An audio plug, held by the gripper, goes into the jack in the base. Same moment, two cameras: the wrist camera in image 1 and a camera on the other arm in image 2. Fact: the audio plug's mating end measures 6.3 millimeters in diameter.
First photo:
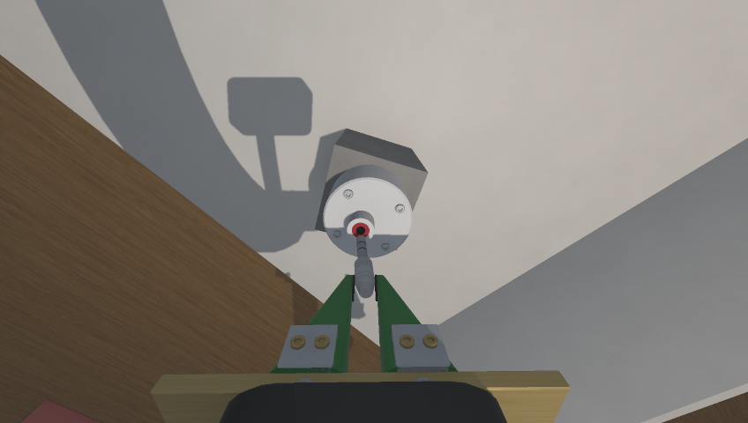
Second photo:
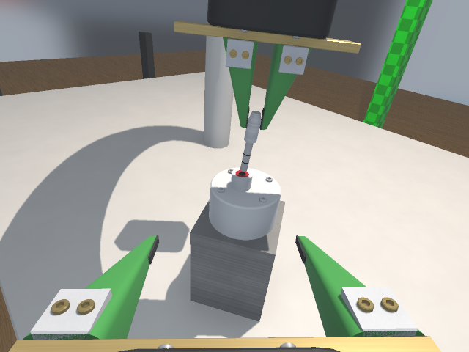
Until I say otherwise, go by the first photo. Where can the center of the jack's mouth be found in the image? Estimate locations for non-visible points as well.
(360, 230)
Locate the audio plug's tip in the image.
(360, 238)
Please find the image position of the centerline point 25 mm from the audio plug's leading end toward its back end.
(362, 259)
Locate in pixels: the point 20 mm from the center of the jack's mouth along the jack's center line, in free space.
(359, 245)
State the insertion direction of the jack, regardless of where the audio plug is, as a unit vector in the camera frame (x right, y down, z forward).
[0.00, -0.43, 0.90]
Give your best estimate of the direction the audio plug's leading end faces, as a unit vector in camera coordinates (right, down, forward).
[-0.08, -0.43, 0.90]
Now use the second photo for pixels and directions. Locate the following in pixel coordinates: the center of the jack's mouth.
(242, 173)
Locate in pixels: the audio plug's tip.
(243, 170)
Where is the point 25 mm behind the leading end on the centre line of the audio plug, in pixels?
(249, 145)
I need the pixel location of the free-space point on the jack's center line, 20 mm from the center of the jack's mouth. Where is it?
(244, 154)
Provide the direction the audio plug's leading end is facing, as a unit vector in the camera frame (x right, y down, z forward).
[-0.17, 0.83, 0.54]
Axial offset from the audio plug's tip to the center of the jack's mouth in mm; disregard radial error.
5.5 mm
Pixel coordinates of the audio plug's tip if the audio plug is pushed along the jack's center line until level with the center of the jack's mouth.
(242, 175)
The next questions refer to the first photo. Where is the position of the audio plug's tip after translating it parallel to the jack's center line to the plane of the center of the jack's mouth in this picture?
(361, 234)
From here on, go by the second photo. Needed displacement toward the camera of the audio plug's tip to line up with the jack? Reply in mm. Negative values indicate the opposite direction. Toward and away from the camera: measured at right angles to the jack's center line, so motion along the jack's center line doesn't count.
-3.2
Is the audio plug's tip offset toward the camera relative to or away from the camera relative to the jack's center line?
Toward
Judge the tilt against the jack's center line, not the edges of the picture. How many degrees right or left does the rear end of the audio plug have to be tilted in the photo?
5° left.
